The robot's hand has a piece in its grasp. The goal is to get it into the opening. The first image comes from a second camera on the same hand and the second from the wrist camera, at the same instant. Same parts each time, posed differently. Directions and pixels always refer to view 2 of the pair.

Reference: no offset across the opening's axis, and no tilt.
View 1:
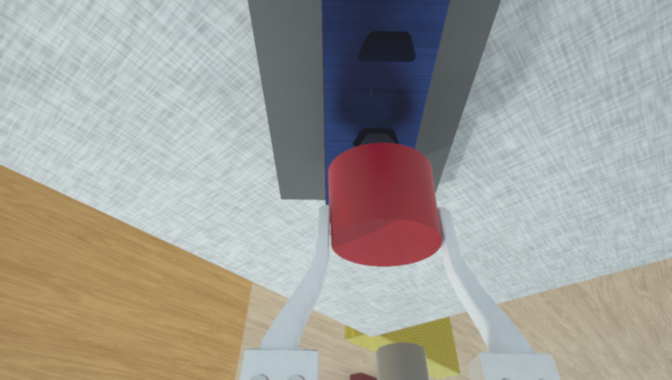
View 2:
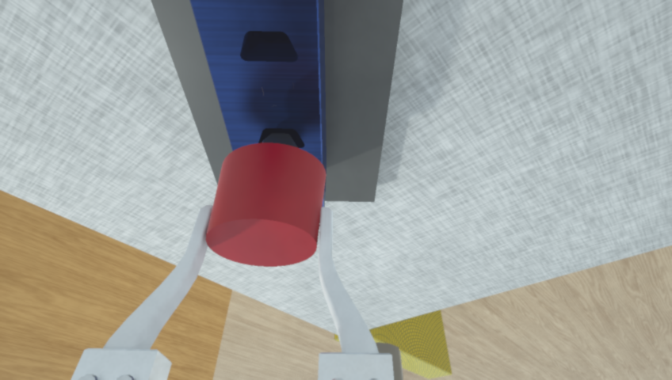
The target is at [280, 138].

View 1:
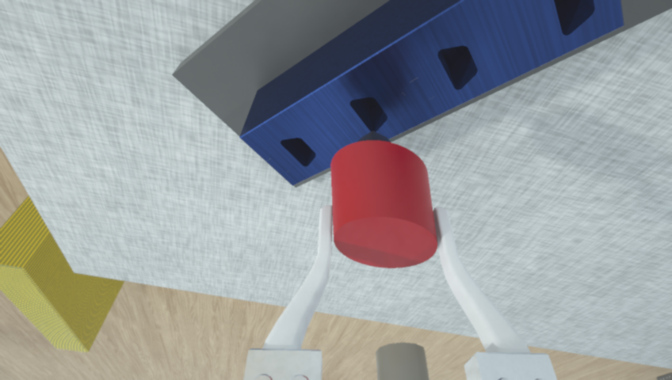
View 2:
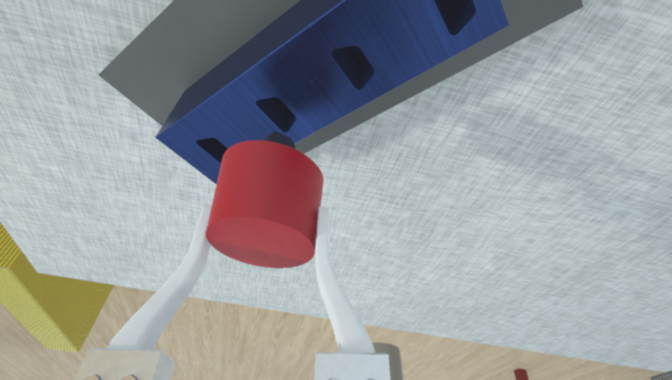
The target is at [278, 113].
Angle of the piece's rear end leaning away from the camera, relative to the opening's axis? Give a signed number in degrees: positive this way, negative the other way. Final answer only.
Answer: 1

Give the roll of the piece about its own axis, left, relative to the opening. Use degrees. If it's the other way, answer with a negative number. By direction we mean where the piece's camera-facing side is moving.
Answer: 25

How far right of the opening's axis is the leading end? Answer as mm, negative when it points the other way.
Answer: 3.3

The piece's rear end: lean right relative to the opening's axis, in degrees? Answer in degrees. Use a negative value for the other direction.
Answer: 3

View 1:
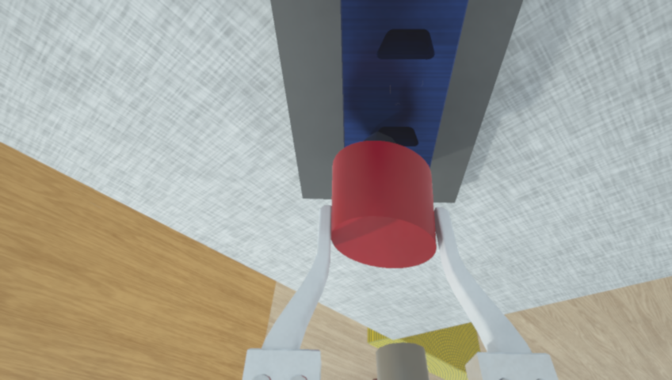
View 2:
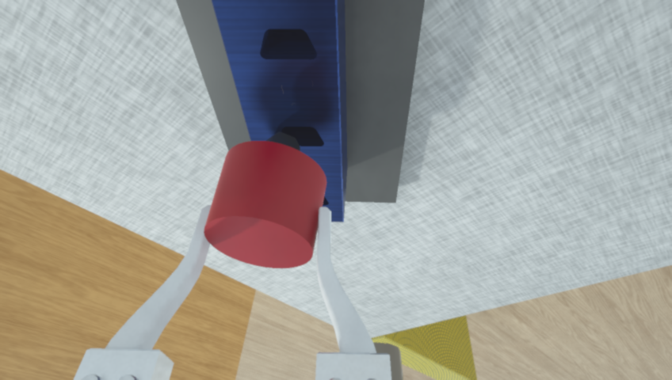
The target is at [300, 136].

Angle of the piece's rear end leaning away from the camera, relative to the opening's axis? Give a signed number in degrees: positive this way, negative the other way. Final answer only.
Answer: 0

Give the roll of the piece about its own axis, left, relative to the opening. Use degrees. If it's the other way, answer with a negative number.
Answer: -28

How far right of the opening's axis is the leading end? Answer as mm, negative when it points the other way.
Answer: -5.3

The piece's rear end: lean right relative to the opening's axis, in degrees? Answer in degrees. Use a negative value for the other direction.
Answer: 0

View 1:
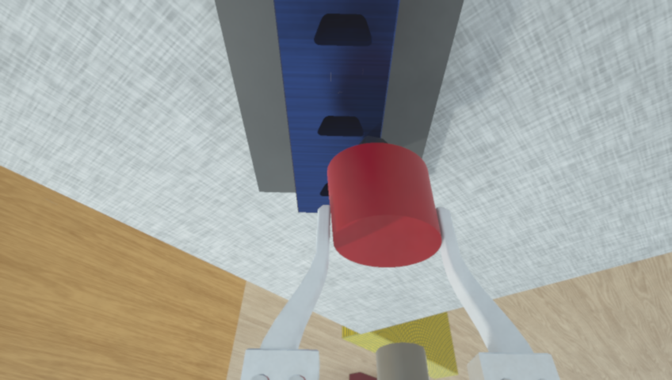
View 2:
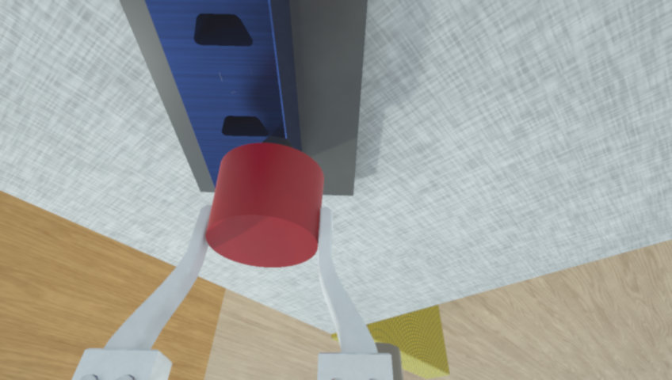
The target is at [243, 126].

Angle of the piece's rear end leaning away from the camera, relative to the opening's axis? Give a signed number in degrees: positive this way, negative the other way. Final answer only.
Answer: -4

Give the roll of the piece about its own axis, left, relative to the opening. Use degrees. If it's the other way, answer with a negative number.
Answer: -14

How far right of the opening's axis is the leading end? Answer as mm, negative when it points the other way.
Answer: 14.0

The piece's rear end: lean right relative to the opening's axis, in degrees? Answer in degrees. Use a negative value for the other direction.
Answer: 1

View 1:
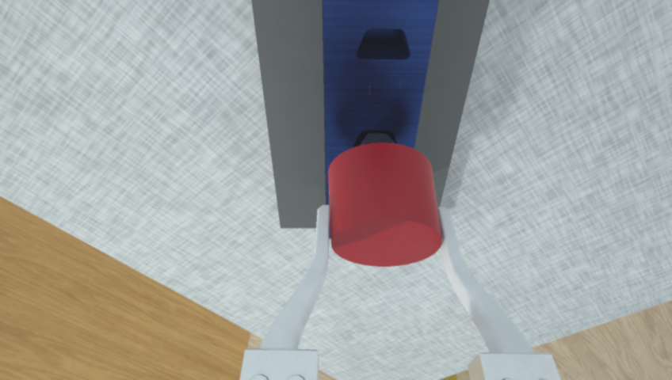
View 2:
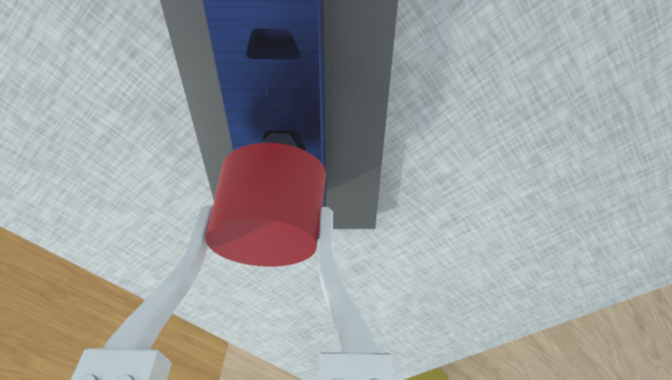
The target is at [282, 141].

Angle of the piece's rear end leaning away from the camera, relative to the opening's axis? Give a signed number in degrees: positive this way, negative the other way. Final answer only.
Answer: 11

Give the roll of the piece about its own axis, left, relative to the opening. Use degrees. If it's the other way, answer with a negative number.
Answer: 0

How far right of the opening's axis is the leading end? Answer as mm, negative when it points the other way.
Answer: -0.8

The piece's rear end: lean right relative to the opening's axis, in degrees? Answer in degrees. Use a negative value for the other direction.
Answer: 3
